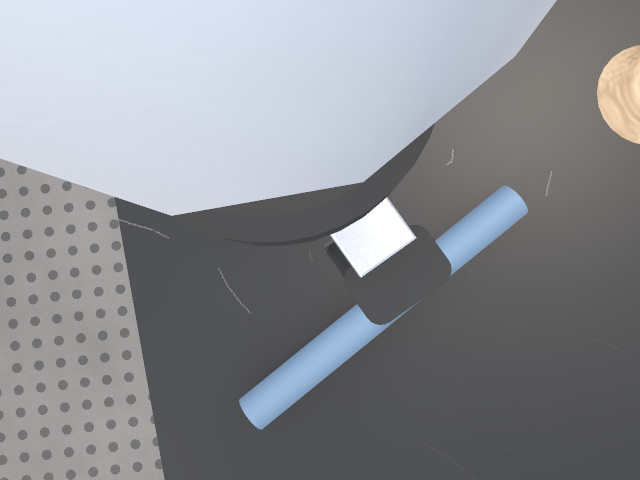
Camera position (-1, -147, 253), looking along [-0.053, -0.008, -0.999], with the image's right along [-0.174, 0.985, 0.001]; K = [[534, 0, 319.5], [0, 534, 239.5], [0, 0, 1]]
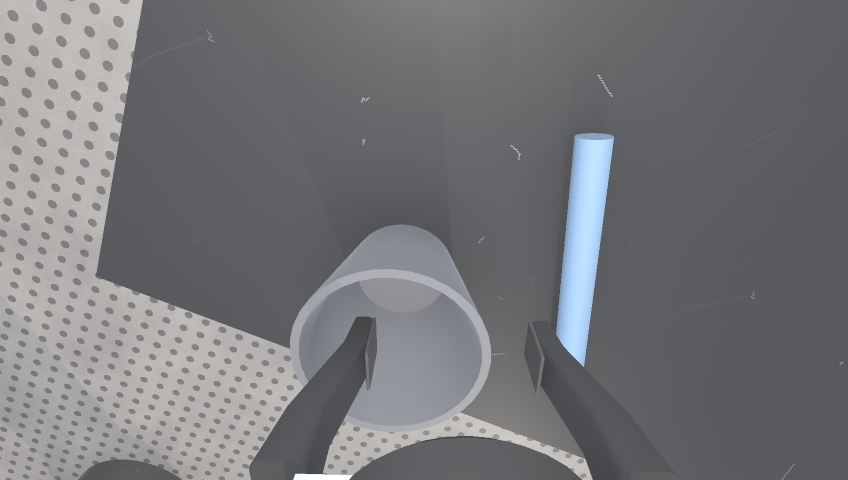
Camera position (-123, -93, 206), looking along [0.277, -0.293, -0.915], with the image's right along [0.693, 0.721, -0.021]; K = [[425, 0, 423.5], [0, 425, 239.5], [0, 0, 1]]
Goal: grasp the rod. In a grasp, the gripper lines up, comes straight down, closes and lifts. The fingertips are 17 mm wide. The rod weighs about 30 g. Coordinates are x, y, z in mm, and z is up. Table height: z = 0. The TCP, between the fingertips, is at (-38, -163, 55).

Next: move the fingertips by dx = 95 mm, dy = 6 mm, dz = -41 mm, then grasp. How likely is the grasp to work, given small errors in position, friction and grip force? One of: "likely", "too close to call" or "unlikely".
too close to call
